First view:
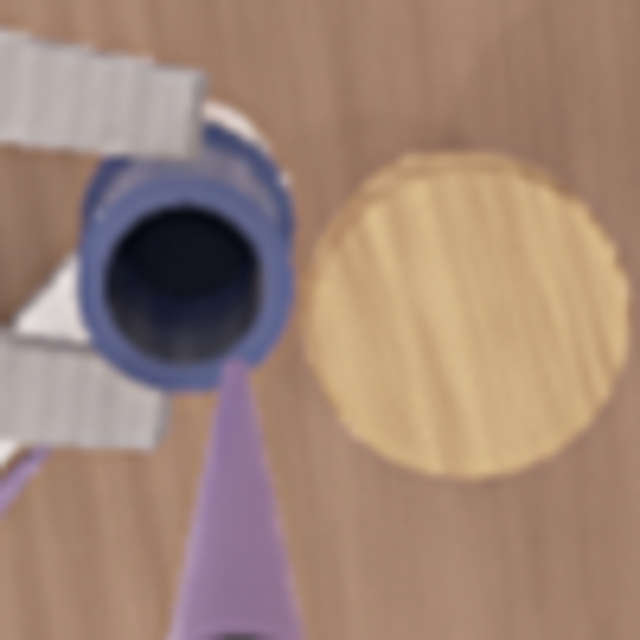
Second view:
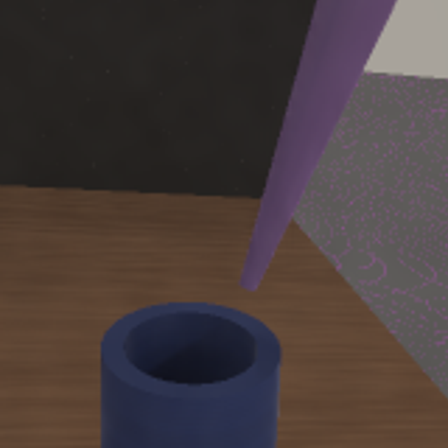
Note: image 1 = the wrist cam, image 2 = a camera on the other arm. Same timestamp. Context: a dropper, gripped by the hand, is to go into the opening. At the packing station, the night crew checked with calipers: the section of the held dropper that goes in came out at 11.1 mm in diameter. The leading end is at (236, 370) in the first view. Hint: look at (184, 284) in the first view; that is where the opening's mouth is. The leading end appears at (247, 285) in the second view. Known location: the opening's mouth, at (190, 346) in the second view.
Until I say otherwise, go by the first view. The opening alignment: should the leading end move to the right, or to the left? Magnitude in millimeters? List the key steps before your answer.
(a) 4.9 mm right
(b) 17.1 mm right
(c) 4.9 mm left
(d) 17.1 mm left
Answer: Leading end at (236, 370), opening at (184, 284)
Gap along the axis ≈ 4.9 mm
Pushed straight in, it lands at (235, 362)
Its miss has a component of 51.3 px to the right
Scale that way ≈ 10.55 px/mm
Offset = 51.3 / 10.55 = 4.9 mm
So: c
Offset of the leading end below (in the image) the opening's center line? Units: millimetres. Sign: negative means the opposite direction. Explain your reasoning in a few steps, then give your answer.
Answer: Leading end at (236, 370), opening at (184, 284)
Gap along the axis ≈ 4.9 mm
Pushed straight in, it lands at (235, 362)
Its miss has a component of 77.7 px toward the bottom of the picture
Scale that way ≈ 10.5 px/mm
Offset = 77.7 / 10.5 = 7.4 mm
So: 7.4
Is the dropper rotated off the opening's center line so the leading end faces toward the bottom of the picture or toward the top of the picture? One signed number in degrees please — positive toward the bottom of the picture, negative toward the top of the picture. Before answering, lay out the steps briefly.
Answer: Leading end at (236, 370)
30 mm back along its center line: (237, 534)
If it were straight, that would be at (242, 428)
The difference has a component of 109.2 px toward the bottom of the picture
At about 12.51 px/mm, that's 109.2 / 12.51 = 8.7 mm
Its rear end leans asin(8.7 / 30) = 17° that way, so its leading end points toward the top of the picture
So: -17
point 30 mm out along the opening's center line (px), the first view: (181, 326)
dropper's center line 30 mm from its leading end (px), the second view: (335, 55)
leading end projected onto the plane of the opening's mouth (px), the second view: (246, 322)
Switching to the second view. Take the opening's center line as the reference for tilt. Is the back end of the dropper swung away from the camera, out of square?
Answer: Yes
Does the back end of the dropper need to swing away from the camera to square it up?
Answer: No
